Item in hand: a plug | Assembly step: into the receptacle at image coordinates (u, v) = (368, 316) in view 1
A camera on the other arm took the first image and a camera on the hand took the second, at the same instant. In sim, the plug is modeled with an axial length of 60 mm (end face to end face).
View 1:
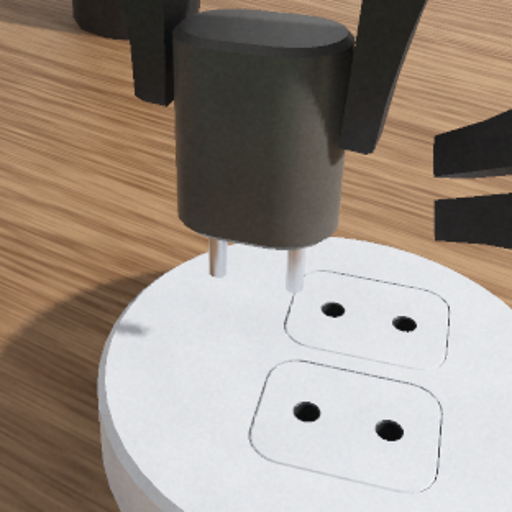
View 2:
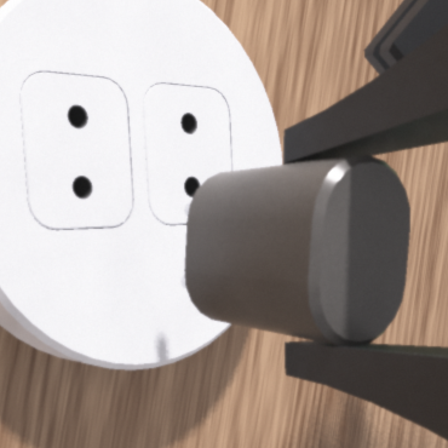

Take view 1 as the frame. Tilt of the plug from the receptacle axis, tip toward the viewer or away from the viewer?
Toward
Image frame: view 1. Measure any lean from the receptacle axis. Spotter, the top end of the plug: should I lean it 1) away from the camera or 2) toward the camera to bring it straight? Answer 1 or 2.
2
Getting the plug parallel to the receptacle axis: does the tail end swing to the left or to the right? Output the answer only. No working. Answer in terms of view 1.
Right
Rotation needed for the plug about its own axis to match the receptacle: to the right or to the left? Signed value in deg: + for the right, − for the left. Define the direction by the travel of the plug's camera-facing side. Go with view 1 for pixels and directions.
5
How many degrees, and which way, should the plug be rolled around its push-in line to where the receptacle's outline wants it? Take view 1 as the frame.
5° counterclockwise.
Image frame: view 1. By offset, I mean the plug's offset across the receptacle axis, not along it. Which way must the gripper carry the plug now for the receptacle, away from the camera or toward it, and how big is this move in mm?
Away from the camera, 17.5 mm.
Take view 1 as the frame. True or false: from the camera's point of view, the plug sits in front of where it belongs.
True
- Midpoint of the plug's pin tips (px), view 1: (255, 281)
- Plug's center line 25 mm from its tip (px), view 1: (258, 186)
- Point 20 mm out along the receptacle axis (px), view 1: (380, 255)
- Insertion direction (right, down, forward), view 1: [-0.05, 0.80, 0.60]
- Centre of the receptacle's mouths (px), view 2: (80, 152)
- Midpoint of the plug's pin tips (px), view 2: (188, 245)
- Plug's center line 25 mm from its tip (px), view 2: (248, 248)
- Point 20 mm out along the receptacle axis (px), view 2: (119, 139)
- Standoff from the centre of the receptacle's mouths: 19.9 mm
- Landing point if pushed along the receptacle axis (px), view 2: (146, 248)
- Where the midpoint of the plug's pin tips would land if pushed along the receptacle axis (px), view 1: (250, 344)
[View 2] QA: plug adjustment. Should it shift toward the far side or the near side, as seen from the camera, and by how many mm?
Near side, 16.3 mm
